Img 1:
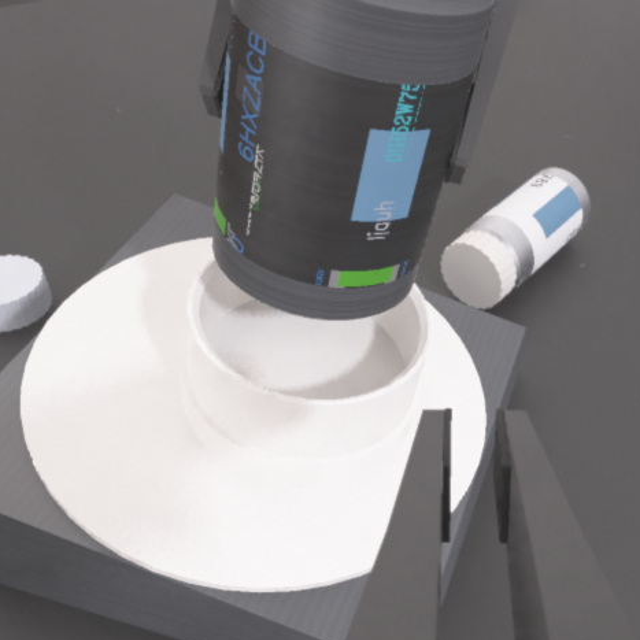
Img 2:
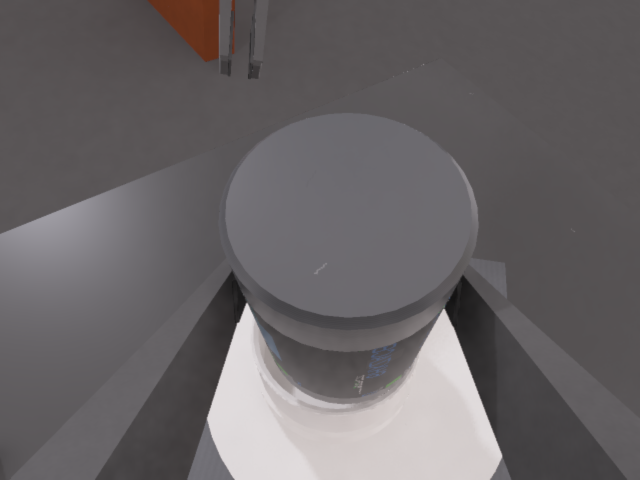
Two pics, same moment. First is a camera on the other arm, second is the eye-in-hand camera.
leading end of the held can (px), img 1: [315, 260]
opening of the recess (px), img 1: [314, 309]
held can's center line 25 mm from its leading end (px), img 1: [329, 187]
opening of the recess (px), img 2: [336, 327]
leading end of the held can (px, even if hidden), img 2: [343, 326]
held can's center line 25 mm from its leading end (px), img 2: [344, 303]
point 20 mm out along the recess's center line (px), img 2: [337, 305]
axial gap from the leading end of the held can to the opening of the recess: 1.42 cm
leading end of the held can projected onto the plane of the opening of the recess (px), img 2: [342, 341]
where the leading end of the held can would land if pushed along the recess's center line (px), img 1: [310, 294]
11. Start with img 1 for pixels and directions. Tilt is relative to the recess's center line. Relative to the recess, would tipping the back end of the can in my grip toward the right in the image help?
No
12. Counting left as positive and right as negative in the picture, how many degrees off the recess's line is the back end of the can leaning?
-2°
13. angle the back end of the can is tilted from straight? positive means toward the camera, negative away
-6°
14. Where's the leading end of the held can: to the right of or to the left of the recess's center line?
left
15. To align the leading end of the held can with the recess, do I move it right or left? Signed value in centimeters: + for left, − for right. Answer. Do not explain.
-0.17
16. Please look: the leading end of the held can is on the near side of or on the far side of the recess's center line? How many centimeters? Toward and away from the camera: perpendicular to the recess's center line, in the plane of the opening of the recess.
far side, 0.66 cm
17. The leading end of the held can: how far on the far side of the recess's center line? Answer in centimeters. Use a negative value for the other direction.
+0.66
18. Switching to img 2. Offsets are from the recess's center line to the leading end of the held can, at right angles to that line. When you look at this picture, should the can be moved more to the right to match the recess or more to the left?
left
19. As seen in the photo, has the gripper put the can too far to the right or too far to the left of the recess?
It has put it too far to the right.
